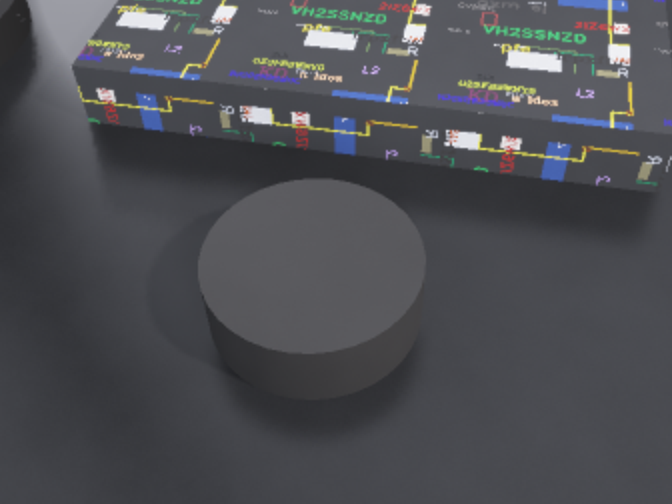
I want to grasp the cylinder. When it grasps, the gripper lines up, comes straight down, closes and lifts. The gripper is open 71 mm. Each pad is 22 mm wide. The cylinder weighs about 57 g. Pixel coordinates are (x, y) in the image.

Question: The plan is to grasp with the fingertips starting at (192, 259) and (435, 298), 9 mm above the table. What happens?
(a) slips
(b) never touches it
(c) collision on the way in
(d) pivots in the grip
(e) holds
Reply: e
